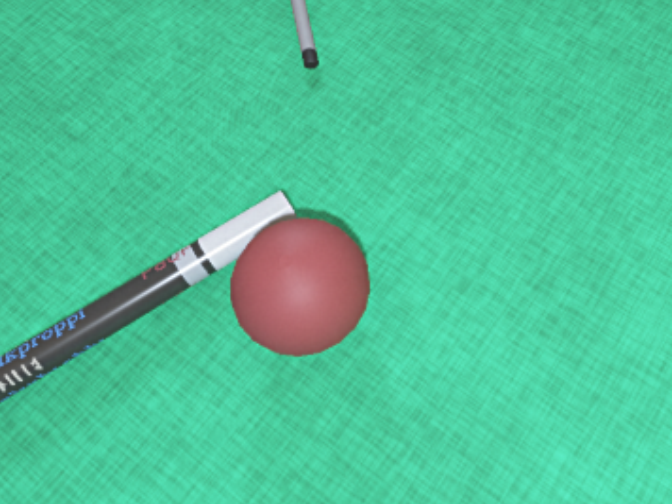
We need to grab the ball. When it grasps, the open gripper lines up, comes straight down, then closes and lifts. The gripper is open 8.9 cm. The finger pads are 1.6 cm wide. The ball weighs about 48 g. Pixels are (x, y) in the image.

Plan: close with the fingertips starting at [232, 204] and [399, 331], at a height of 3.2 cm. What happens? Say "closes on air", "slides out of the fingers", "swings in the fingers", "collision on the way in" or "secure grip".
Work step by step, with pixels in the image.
Way in: clear.
The fingers overlap it by 2.1 cm from their tips.
Width at the pads: 5.1 cm
Once gripped, the pads press on it about 10° from head-on.
Weight: about 48 g
Center of mass: [301, 285], 0.8 cm horizontally from the middle of where it's gripped
The pads can hold that.
Answer: secure grip
